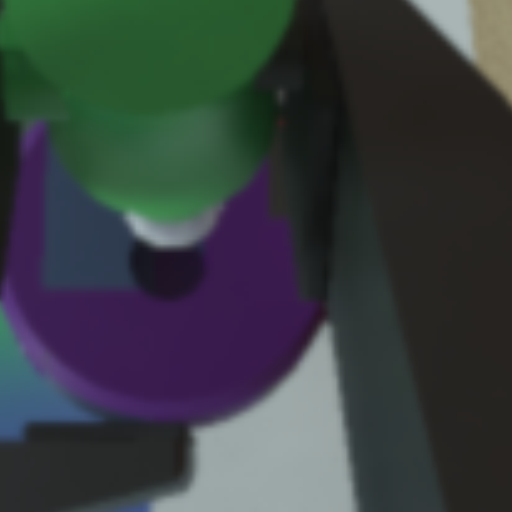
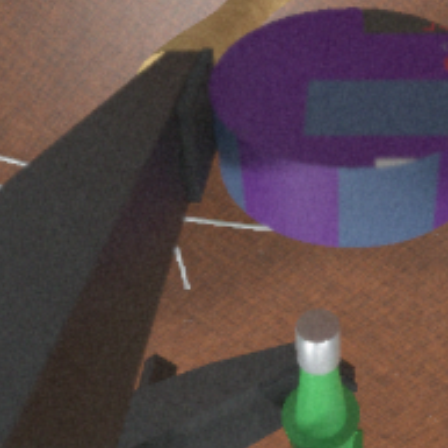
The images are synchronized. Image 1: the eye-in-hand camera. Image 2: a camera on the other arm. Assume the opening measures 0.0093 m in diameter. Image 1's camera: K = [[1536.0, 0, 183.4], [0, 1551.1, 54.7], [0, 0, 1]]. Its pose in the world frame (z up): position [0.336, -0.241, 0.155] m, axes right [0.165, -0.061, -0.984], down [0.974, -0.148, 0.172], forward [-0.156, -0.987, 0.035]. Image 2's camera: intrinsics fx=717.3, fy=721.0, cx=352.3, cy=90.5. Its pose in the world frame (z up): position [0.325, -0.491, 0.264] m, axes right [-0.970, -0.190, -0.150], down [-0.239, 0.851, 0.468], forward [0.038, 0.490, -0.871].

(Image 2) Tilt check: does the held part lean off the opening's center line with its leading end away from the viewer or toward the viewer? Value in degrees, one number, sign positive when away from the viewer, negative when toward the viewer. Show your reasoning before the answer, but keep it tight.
Leading end at [317, 325]
30 mm back along its center line: [321, 417]
If it were straight, that would be at [321, 412]
The difference has a component of 5.1 px toward the viewer
At about 4.26 px/mm, that's 5.1 / 4.26 = 1.2 mm
Its back end leans asin(1.2 / 30) = 2° that way, so its leading end points away from the viewer
Final answer: 2
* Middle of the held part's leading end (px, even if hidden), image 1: [172, 199]
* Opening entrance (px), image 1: [168, 261]
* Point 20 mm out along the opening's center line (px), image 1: [170, 221]
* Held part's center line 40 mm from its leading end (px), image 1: [157, 50]
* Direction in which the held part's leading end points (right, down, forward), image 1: [0.02, 0.33, 0.94]
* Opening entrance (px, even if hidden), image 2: [331, 156]
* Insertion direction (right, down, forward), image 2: [0.00, -0.82, -0.57]
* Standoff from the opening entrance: 43.2 mm
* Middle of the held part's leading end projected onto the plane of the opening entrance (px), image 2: [310, 156]
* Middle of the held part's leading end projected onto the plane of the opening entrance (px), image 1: [167, 290]
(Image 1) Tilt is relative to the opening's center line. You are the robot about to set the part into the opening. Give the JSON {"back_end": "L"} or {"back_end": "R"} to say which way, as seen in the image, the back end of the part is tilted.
{"back_end": "L"}
